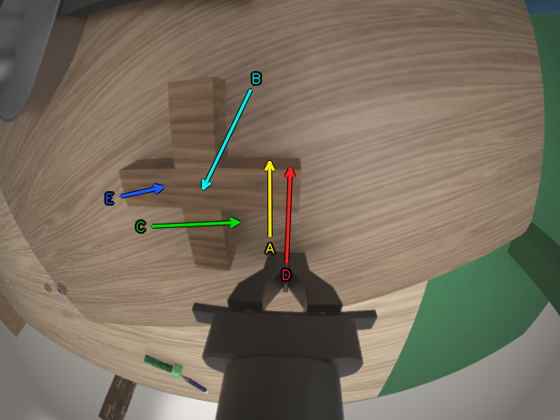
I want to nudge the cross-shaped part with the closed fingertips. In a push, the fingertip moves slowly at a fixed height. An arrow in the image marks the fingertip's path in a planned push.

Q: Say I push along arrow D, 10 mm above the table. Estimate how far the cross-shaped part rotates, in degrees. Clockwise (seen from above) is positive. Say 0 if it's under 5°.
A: -25
